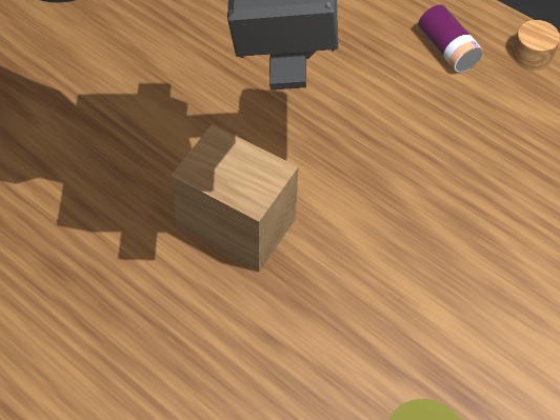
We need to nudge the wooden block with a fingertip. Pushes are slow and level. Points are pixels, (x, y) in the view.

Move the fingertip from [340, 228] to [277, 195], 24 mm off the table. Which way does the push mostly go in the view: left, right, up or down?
left

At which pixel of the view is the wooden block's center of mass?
[235, 198]

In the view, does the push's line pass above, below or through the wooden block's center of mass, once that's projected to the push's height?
Above it

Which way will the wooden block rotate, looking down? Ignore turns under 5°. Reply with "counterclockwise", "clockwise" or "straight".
counterclockwise
